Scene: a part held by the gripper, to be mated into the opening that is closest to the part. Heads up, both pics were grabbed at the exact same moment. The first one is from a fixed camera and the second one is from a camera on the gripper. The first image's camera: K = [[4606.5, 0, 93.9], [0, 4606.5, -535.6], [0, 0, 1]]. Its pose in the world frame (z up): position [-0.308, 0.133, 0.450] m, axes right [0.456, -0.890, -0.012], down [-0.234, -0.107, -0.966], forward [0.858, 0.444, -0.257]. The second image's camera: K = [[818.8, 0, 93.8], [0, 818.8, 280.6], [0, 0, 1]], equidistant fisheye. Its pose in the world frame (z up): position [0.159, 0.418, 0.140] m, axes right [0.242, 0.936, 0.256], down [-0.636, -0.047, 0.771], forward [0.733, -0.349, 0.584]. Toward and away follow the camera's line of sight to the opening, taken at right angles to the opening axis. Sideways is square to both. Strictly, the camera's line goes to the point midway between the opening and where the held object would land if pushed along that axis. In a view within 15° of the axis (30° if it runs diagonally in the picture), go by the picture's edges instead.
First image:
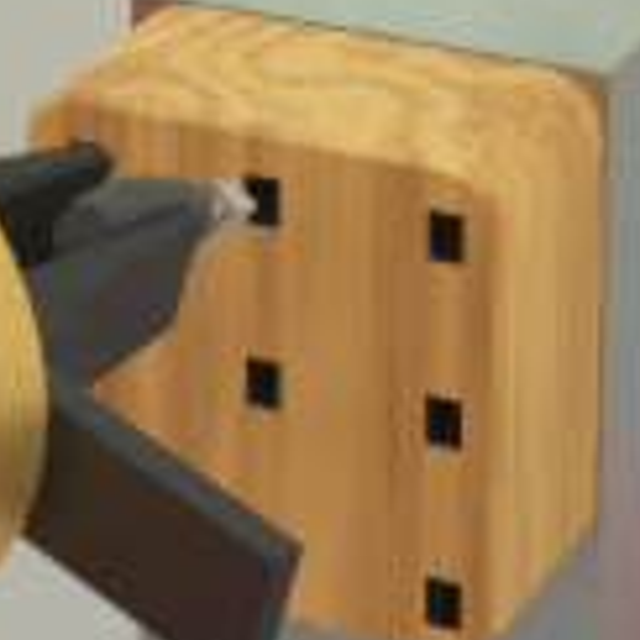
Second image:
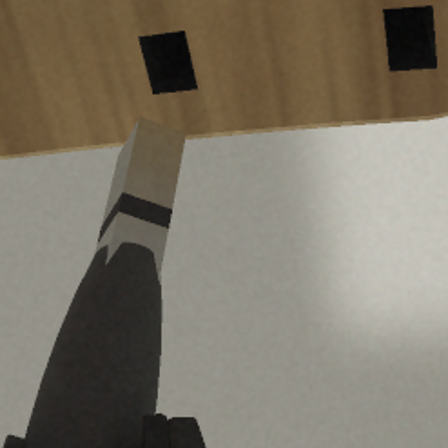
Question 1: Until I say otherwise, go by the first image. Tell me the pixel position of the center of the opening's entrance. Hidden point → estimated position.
[262, 201]
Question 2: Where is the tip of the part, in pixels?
[228, 211]
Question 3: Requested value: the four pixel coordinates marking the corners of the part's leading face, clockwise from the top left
[233, 179], [258, 206], [223, 242], [199, 215]
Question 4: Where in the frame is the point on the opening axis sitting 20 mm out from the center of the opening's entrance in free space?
[202, 254]
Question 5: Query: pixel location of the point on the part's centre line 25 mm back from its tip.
[165, 218]
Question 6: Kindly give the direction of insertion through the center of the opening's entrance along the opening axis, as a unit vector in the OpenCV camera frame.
[0.46, -0.23, 0.86]
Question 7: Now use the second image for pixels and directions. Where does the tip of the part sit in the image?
[151, 142]
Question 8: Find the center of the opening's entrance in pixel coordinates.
[168, 63]
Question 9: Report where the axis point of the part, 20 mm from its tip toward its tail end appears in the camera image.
[117, 305]
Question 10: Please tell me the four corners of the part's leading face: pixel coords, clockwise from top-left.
[139, 115], [186, 132], [162, 168], [118, 152]
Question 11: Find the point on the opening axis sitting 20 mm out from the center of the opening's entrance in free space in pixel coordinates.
[134, 148]
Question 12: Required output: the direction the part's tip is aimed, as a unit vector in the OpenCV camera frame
[0.20, -0.86, 0.46]
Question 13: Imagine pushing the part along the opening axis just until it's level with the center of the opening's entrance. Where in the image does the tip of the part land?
[170, 91]
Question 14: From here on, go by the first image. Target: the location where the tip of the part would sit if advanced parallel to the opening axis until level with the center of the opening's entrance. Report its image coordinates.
[266, 178]
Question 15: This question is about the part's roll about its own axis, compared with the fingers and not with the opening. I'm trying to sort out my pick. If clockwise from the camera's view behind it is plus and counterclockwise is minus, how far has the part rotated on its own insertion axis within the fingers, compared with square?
17°
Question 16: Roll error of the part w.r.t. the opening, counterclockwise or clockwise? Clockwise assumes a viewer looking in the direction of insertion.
clockwise
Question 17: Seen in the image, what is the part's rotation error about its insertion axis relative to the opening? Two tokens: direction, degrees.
clockwise 36
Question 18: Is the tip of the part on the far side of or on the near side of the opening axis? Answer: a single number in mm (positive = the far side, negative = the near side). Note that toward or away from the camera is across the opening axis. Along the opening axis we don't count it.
-3.0
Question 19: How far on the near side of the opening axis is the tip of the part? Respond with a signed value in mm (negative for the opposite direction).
+3.0
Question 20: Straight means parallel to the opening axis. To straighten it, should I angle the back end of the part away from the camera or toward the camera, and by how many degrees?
Away from the camera, 17 degrees
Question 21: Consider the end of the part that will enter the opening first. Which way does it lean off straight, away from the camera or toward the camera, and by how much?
Away from the camera, 17°
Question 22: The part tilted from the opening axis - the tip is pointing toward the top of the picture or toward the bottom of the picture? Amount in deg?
11° down
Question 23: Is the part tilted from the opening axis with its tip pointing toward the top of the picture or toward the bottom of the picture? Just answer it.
down
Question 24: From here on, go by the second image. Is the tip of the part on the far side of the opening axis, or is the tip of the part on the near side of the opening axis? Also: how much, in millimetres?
3.4 mm to the far side
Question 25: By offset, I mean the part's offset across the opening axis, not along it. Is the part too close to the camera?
No.
